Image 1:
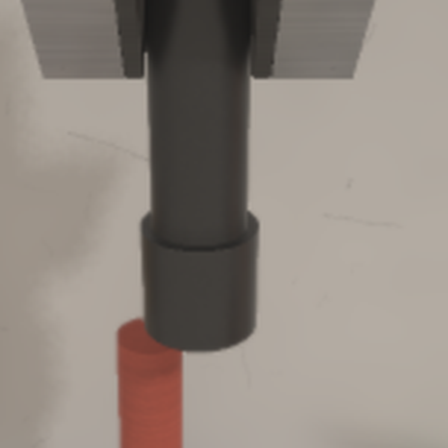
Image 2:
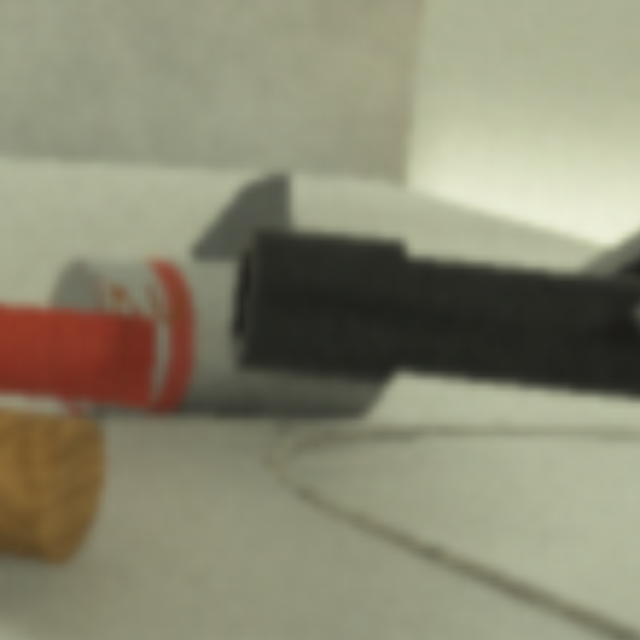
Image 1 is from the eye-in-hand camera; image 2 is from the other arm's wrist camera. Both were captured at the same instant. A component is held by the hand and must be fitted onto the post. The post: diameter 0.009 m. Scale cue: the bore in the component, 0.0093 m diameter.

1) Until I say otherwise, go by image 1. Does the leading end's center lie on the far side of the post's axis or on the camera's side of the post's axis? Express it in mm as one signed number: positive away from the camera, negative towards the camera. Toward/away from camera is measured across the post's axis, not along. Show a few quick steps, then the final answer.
Image 1: leading end at x=200, y=323, post at x=149, y=334
Image 2: leading end at x=241, y=297, post at x=152, y=362
Let g be the gap along the axis, d the offset away from image 1's camera, and s the offset to the right in image 1
s ≈ 6.5 mm
In image 1 it looks 1.3 mm out along the axis: 0.83 g + 0.56 d - 0.02 s = 1.3
In image 2 it looks -6.8 mm across the axis (down is positive): 0.98 d + 0.17 s = -6.8
Solving: g = 7.2 mm, d = -8.1 mm
=> -8.1
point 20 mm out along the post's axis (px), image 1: x=147, y=200
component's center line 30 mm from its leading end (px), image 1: x=198, y=88
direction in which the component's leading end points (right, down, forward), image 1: [0.01, 0.86, 0.52]
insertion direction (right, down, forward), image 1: [-0.01, 0.84, 0.54]
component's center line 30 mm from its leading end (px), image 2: x=579, y=333
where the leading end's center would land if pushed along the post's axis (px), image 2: x=163, y=291
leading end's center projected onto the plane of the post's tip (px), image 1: x=199, y=370
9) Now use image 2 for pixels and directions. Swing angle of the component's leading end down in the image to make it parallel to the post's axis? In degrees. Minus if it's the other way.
2
